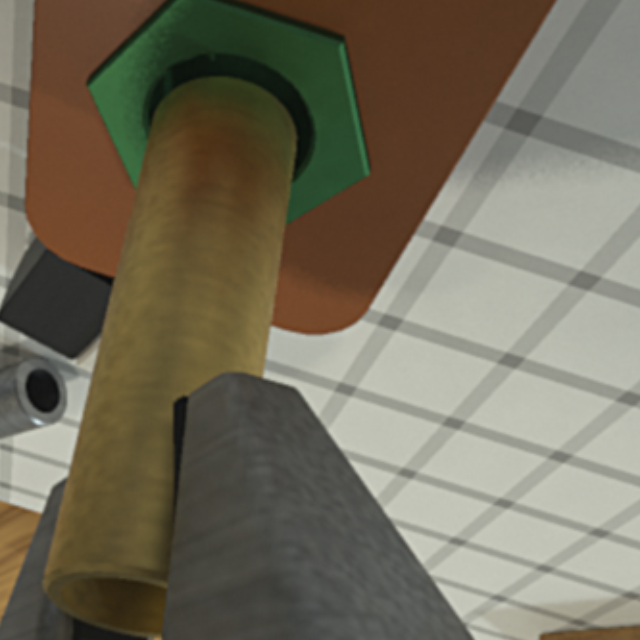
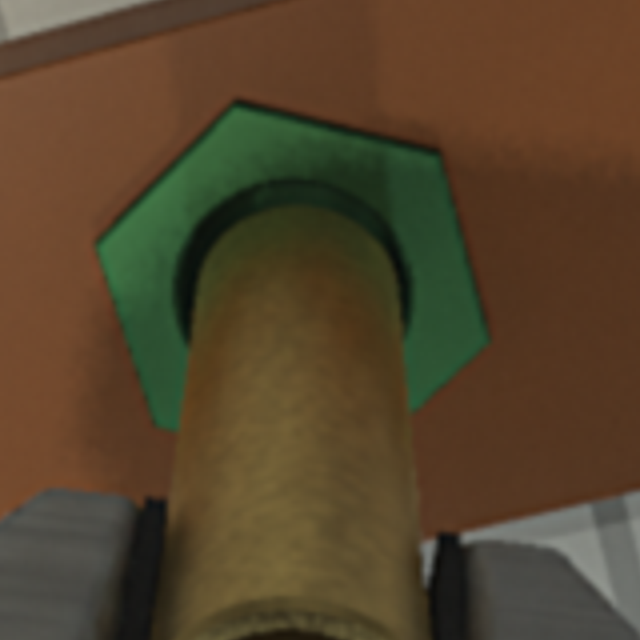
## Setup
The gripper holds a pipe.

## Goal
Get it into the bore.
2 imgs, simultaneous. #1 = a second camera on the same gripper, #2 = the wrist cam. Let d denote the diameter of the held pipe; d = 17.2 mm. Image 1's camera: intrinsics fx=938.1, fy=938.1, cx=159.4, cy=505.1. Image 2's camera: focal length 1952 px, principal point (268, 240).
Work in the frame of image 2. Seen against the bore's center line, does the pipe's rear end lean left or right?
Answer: Right

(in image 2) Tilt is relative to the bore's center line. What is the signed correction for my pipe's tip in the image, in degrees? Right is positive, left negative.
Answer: 2°

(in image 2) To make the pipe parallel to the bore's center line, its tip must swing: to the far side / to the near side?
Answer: Far side

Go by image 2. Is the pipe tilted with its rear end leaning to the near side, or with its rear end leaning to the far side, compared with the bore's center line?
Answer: Far side

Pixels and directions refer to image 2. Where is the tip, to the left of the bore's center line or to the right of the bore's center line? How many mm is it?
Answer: 0 mm

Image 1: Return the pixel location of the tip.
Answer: (223, 139)

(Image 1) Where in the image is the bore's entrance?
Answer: (227, 131)

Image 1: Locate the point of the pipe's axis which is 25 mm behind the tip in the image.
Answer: (191, 306)

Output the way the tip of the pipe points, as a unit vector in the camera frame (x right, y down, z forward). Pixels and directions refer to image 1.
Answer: [0.17, -0.89, 0.44]

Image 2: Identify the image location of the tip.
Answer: (297, 299)

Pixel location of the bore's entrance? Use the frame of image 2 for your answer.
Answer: (292, 295)

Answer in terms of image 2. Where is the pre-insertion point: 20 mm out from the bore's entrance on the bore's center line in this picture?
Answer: (284, 384)

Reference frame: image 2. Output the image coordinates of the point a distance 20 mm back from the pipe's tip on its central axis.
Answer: (295, 408)

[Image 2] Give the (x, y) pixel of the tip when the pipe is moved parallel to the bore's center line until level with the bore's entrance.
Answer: (298, 291)

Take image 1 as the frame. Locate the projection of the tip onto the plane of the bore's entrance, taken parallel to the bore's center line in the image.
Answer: (226, 127)

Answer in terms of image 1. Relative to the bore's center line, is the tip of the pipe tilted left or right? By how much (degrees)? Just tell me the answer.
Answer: 5 deg left
